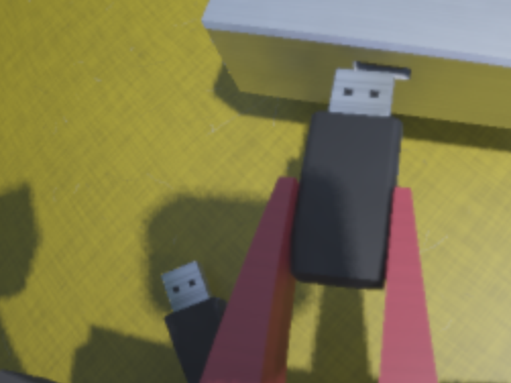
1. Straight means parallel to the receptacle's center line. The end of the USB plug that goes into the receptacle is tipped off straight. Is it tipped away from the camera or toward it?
away
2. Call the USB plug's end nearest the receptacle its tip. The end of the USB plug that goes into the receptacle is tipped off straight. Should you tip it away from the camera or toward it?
toward
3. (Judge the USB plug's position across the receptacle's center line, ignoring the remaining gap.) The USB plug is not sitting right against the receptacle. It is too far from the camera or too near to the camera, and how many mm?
Too near to the camera, by 3.0 mm.
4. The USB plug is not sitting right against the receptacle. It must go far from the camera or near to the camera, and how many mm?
Far from the camera, by 3.0 mm.
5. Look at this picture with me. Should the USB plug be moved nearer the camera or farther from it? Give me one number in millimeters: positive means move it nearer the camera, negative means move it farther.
-3.0 mm
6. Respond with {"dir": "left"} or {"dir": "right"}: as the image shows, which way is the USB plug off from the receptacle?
{"dir": "left"}
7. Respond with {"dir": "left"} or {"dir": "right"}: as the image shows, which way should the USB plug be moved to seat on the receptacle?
{"dir": "right"}
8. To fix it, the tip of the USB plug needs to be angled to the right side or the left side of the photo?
It needs to be angled to the right side.
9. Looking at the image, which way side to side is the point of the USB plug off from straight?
Left
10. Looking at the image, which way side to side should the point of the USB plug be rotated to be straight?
Right
